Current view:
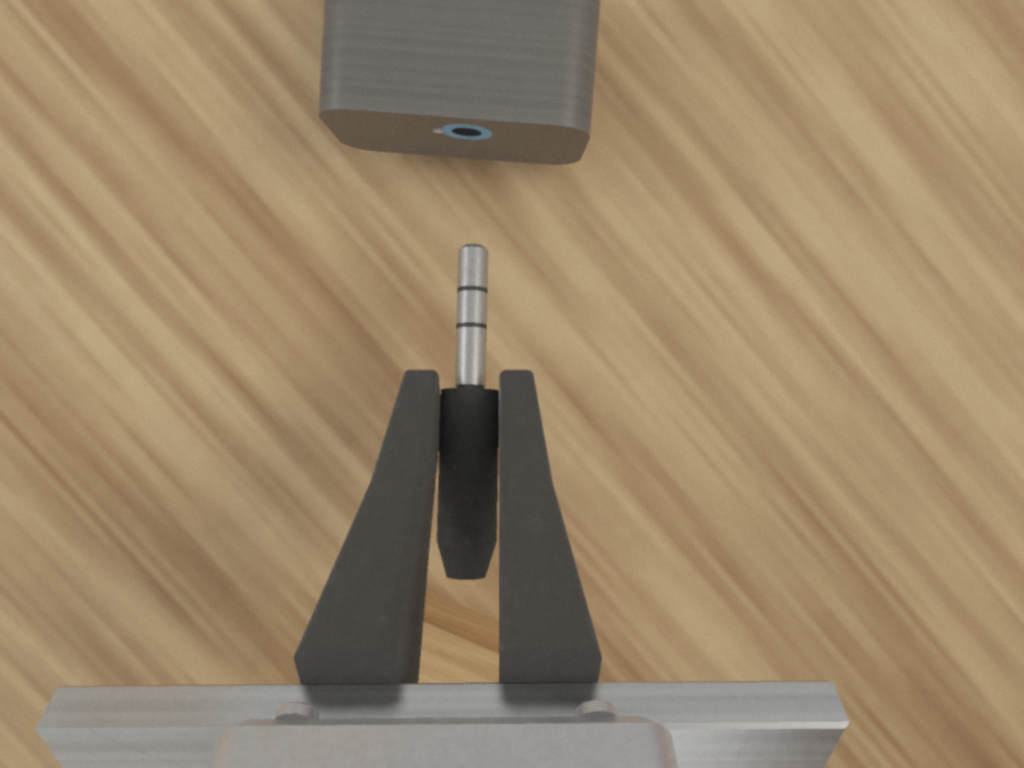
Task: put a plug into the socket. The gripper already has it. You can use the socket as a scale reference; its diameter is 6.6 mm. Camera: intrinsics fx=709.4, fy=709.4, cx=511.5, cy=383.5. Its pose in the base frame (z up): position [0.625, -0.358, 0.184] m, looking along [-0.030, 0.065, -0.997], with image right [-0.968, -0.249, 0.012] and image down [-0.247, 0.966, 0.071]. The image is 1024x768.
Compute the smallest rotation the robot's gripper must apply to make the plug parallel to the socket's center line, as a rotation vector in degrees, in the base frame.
[-9, -2, -3]
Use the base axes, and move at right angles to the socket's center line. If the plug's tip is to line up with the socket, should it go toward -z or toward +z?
-z
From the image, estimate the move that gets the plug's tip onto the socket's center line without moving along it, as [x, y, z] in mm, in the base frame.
[3.3, 0.6, -5.2]
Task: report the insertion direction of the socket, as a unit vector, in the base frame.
[0.18, -0.98, 0.00]
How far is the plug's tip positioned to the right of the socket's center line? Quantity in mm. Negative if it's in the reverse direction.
3
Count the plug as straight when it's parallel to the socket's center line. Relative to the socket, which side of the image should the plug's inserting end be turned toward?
Right
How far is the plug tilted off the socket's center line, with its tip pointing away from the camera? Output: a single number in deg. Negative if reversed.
10
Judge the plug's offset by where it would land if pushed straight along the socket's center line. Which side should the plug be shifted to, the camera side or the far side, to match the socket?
The far side, 5 mm.
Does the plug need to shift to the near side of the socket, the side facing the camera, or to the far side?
far
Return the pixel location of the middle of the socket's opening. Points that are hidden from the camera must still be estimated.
(466, 131)
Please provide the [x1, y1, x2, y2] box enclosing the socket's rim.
[451, 127, 482, 136]
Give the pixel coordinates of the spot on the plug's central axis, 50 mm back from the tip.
(467, 489)
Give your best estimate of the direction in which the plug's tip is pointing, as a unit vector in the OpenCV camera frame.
[0.02, -1.00, 0.09]
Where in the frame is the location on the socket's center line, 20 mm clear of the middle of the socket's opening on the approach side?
(460, 226)
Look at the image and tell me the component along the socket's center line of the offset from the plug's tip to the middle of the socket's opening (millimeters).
25 mm
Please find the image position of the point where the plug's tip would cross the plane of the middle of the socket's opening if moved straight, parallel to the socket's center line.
(481, 126)
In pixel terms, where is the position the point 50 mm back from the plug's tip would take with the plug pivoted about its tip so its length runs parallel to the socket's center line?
(457, 483)
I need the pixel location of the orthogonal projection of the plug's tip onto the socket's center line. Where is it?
(459, 248)
